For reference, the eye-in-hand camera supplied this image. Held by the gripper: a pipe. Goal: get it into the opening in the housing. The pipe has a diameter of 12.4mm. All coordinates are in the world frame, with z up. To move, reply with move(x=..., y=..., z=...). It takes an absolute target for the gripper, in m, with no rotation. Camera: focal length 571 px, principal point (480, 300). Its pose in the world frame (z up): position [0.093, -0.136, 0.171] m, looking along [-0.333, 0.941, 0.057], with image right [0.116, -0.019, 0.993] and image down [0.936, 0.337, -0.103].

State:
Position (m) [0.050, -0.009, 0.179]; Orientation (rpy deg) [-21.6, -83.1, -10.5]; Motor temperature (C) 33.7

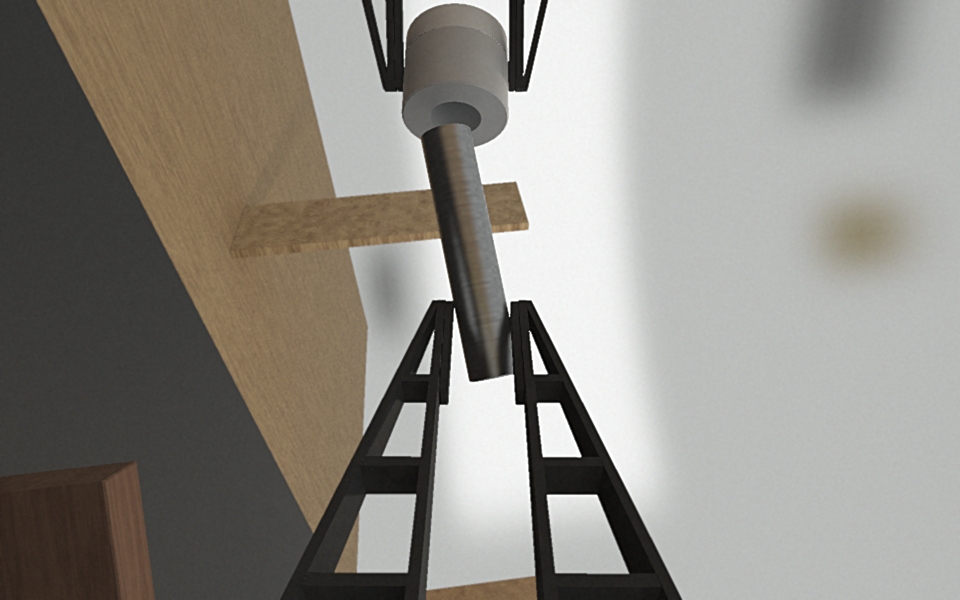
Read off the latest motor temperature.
33.7 C
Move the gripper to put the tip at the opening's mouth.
move(x=0.042, y=-0.005, z=0.182)
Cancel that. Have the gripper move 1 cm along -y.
move(x=0.050, y=-0.019, z=0.179)
